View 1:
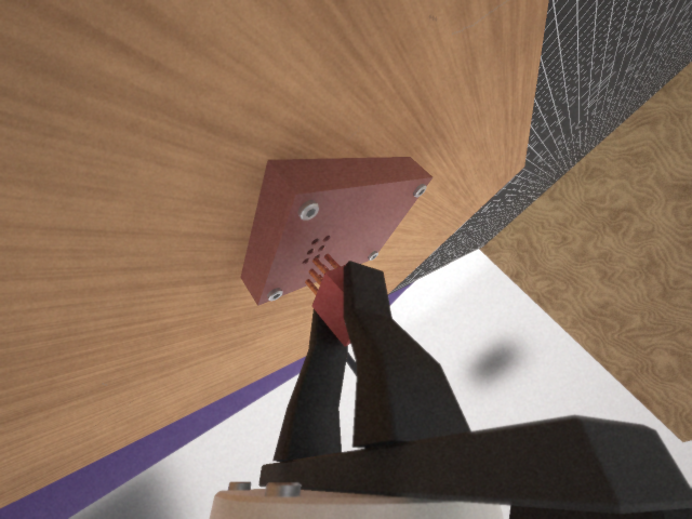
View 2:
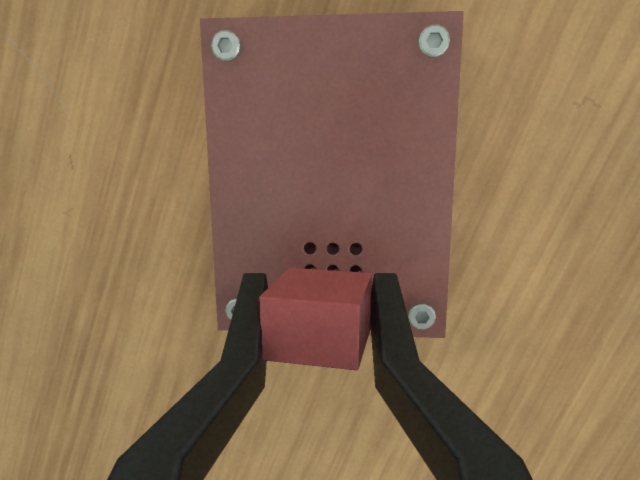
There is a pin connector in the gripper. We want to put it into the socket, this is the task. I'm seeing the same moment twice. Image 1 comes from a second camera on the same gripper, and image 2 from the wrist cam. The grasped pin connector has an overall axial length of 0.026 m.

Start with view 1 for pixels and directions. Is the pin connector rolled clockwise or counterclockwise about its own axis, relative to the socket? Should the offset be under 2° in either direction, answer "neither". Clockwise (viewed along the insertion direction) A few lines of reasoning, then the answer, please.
Across its tip, its midline runs from (309, 271) to (323, 266)
Matched to the socket, that would run from (309, 271) to (323, 265)
So it's rolled about 0°
Answer: neither
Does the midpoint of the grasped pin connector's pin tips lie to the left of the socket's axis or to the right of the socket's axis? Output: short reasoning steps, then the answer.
Tip at (316, 268), socket at (316, 250)
Gap along the axis ≈ 6.2 mm
Pushed straight in, it lands at (306, 255)
Its miss has a component of 10.8 px left
Scale that way ≈ 2.87 px/mm
Offset = 10.8 / 2.87 = 3.8 mm
Answer: left
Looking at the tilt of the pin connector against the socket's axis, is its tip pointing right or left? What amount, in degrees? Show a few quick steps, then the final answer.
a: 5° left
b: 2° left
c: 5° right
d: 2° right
Tip at (316, 268)
10 mm back along its center line: (335, 289)
If it were straight, that would be at (333, 291)
The difference has a component of 2.5 px right
At about 3.09 px/mm, that's 2.5 / 3.09 = 0.8 mm
Its rear end leans asin(0.8 / 10) = 5° that way, so its tip points left
Answer: a
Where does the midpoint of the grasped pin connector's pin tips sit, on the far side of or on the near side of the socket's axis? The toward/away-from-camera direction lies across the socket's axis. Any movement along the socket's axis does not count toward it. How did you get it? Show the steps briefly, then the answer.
View 1: tip at (316, 268), socket at (316, 250)
View 2: tip at (337, 285), socket at (332, 260)
Let g be the gap along the axis, d the offset away from view 1's camera, and s the offset to the right in view 1
s ≈ -3.8 mm
In view 1 it looks 5.0 mm out along the axis: 0.9 g + 0.43 d + 0.01 s = 5.0
In view 2 it looks 4.9 mm out along the axis: 0.27 g - 0.78 d - 0.57 s = 4.9
Solving: g = 6.2 mm, d = -1.3 mm
Answer: near side
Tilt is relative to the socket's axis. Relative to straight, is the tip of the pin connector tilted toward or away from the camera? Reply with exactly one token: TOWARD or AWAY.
AWAY
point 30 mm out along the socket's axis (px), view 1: (369, 318)
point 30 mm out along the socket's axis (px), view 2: (319, 309)
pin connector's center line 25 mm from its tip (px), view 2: (308, 332)
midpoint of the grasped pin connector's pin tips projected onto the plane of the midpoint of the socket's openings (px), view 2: (339, 276)
